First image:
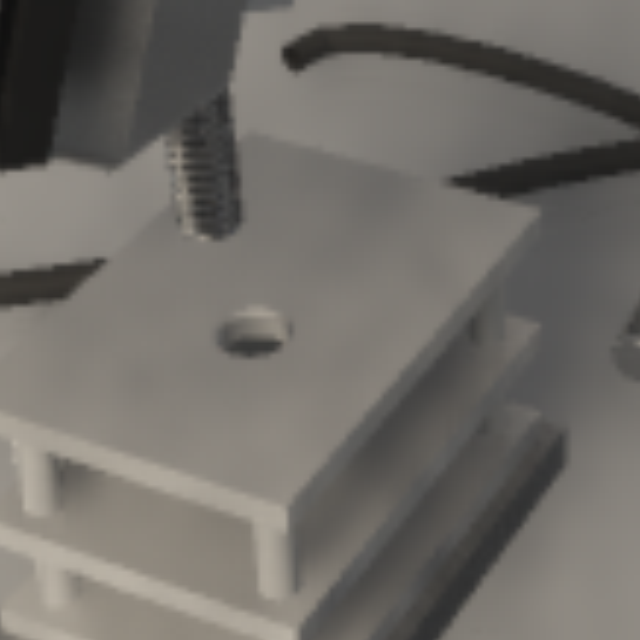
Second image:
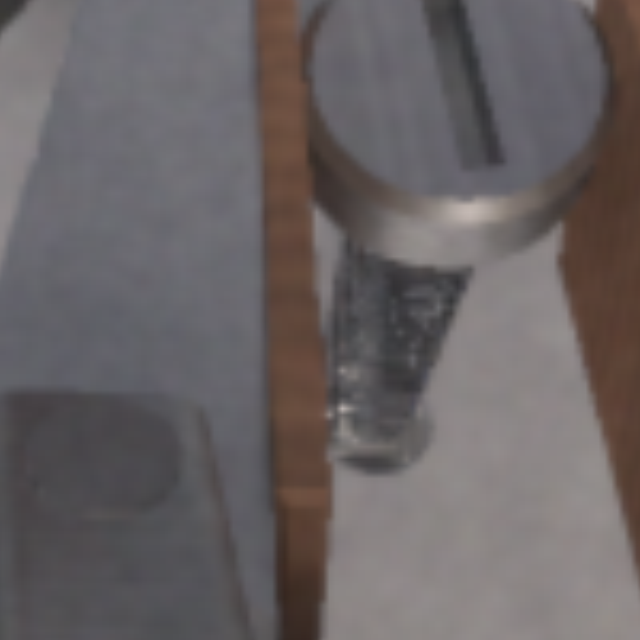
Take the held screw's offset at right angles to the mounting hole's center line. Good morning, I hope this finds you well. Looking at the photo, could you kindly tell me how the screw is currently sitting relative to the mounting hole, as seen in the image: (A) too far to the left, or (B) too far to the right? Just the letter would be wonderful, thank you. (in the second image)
A
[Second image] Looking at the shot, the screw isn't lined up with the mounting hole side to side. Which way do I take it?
Right
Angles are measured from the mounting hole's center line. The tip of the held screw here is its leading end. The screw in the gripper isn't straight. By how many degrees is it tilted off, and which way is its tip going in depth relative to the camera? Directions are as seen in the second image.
2°, tip away from the camera
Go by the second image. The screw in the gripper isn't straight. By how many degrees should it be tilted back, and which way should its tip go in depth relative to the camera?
2°, tip toward the camera
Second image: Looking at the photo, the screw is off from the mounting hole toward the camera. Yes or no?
Yes
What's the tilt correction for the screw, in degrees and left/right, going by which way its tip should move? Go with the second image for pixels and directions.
2° right
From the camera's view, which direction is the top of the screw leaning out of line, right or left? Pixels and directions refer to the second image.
Right
